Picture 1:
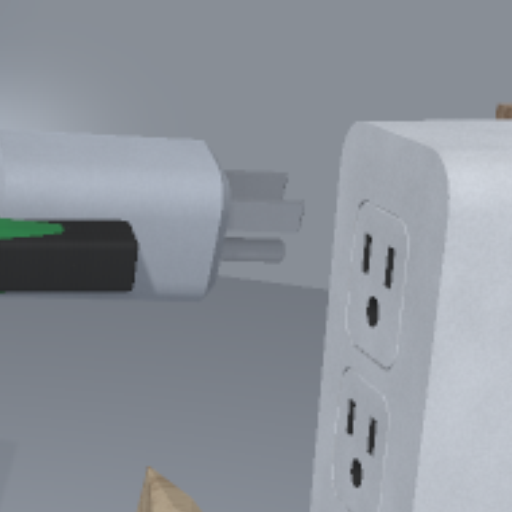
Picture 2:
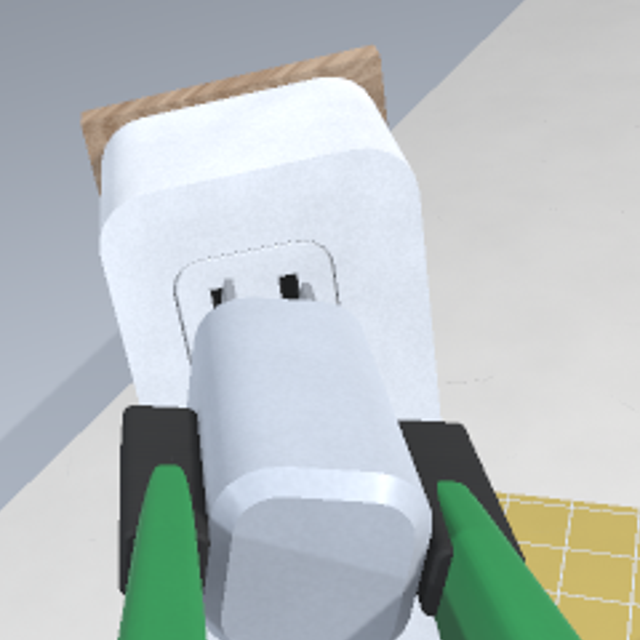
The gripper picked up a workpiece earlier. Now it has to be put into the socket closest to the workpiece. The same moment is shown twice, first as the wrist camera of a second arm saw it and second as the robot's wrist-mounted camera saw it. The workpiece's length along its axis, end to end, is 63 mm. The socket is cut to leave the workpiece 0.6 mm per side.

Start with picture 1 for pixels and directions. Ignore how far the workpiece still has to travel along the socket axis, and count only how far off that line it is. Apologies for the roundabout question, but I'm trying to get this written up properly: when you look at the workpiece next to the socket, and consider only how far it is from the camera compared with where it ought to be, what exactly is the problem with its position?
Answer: It's too close to the camera

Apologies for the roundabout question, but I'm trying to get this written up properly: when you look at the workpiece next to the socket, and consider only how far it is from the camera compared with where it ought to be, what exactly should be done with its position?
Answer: Move it farther from the camera

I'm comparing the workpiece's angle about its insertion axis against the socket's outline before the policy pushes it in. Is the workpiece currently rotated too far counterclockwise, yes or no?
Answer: No.

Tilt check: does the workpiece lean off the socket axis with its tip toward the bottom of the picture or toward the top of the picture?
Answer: Down
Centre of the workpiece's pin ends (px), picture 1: (287, 225)
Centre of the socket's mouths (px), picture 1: (375, 284)
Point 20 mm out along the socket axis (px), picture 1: (286, 287)
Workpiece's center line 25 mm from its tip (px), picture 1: (170, 220)
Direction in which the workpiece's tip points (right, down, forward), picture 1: [0.97, -0.02, 0.24]
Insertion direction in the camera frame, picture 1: [0.97, -0.07, 0.22]
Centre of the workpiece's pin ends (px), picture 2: (261, 323)
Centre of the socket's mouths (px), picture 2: (260, 323)
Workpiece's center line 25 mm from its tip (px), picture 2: (277, 404)
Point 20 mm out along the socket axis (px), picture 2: (273, 382)
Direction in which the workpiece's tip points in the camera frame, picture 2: [0.09, -0.48, 0.87]
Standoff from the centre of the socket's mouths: 20.6 mm
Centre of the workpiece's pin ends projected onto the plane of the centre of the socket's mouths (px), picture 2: (248, 265)
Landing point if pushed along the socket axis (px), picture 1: (381, 223)
